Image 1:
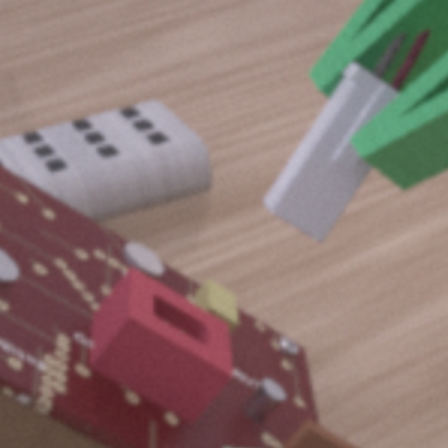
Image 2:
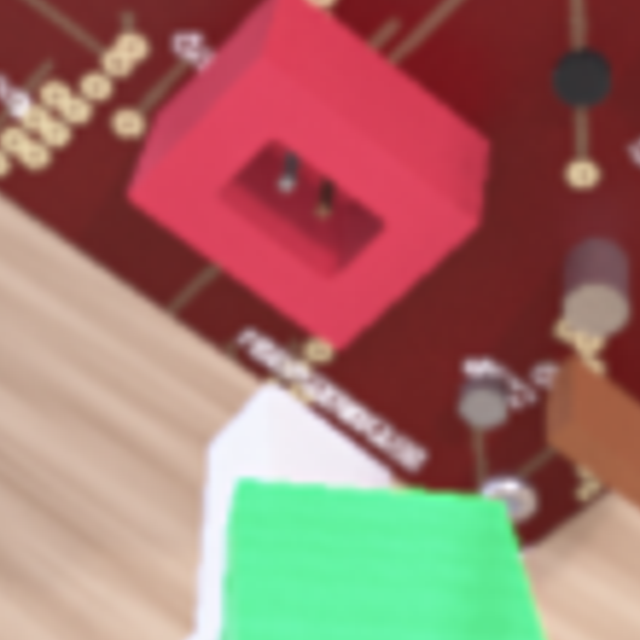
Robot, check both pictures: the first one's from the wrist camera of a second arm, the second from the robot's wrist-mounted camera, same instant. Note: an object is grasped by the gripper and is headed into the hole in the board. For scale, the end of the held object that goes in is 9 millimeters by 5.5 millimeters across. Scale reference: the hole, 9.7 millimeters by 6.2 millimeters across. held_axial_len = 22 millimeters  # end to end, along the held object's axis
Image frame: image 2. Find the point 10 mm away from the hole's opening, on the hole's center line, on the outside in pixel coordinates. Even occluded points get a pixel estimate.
(279, 303)
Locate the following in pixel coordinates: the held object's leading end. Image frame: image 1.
(291, 223)
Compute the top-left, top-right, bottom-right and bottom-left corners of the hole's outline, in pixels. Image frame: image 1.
(153, 292), (207, 325), (209, 348), (153, 315)
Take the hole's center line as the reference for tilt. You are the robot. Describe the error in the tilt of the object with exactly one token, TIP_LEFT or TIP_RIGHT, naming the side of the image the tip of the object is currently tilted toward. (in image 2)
TIP_LEFT
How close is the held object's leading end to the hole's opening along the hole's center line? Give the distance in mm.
21.5 mm
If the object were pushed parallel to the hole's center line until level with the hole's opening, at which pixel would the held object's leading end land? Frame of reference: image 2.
(345, 243)
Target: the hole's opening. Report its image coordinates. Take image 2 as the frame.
(301, 210)
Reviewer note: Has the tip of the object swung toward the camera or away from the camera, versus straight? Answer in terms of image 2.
The tip has swung 13° away from the camera.
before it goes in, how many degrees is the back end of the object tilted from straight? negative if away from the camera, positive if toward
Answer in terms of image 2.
+13°
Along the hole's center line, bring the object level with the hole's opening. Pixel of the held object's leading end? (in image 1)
(201, 332)
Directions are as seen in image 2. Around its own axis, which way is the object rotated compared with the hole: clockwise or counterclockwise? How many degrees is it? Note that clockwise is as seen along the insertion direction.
1 deg clockwise
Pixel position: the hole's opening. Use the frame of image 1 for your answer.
(181, 320)
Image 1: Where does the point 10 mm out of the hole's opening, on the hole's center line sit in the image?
(222, 270)
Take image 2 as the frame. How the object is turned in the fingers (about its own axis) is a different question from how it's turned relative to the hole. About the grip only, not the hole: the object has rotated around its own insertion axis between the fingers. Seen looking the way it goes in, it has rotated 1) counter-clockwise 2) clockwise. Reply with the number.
2
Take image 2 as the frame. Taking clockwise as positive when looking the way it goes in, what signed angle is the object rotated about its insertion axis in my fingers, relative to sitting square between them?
32°
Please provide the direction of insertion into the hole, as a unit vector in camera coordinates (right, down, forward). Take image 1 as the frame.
[-0.60, 0.69, 0.40]
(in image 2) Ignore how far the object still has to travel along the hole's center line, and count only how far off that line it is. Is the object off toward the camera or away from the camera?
away from the camera
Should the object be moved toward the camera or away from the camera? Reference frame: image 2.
toward the camera
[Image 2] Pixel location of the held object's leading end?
(300, 460)
